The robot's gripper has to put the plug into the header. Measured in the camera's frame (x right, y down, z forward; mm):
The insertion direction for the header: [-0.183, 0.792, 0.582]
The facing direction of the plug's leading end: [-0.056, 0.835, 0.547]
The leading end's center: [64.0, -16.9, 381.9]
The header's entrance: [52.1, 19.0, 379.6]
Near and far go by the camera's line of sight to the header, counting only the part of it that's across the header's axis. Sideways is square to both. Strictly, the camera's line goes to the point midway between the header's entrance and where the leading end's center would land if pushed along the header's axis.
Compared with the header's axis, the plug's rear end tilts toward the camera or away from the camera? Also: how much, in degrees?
away, 1°
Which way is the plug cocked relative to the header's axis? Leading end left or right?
right
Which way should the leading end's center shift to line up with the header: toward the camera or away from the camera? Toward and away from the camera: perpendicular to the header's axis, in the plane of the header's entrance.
toward
